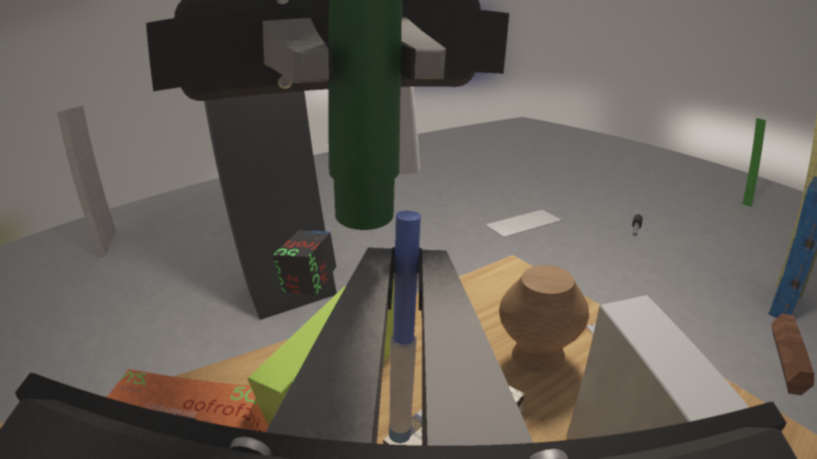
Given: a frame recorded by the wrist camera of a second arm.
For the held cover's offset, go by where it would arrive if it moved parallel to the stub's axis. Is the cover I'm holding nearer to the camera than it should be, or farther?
It's nearer than it should be.

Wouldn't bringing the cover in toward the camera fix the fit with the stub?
No

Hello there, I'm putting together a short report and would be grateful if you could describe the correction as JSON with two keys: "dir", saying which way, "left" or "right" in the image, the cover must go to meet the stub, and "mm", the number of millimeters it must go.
{"dir": "right", "mm": 10.5}

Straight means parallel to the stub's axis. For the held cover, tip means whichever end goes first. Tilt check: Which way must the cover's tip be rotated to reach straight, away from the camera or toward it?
The tip must be rotated 6° toward the camera.

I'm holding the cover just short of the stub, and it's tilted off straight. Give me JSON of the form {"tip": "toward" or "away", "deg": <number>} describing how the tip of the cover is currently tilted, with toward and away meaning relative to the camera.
{"tip": "away", "deg": 6}

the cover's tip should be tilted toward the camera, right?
yes
